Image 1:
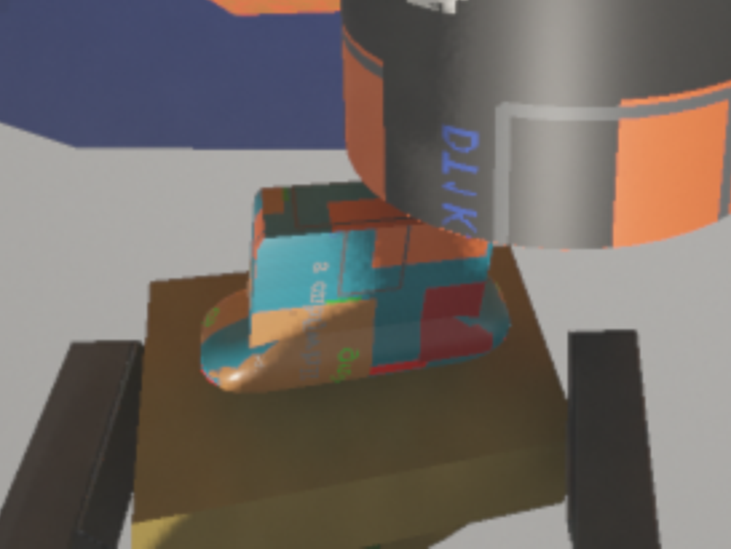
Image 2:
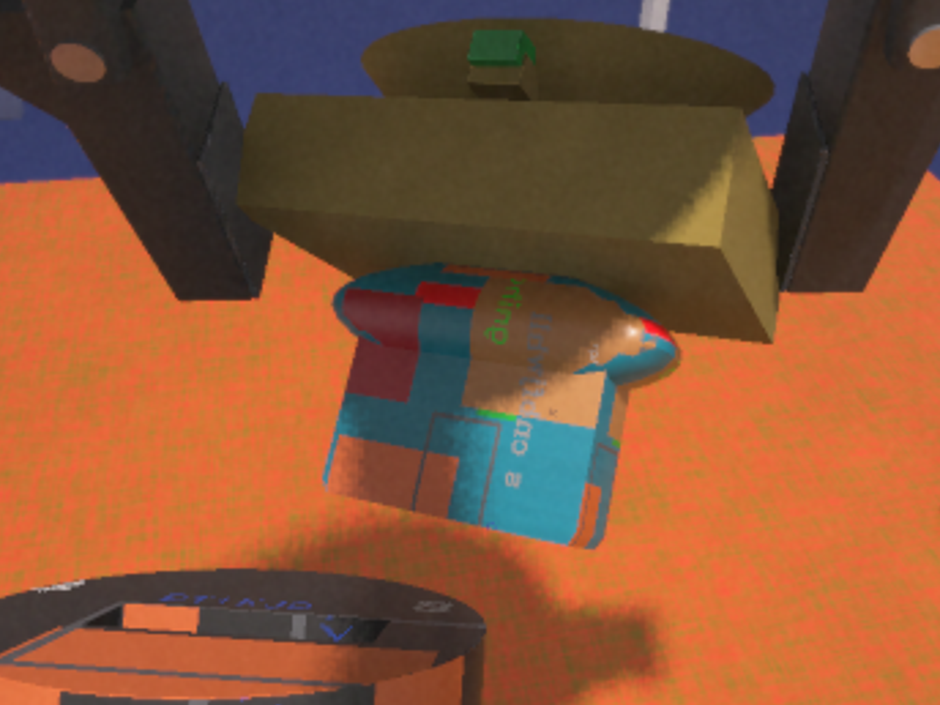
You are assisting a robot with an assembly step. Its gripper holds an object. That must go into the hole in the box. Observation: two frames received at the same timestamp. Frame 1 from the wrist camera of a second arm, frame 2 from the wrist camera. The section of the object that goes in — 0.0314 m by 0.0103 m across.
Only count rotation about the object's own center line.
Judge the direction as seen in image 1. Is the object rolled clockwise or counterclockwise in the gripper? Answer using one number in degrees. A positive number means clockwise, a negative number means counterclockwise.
-20
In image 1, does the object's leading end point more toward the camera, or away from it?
Toward
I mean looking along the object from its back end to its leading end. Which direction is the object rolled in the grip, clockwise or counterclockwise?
Clockwise
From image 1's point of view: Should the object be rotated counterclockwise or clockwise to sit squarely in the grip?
Clockwise
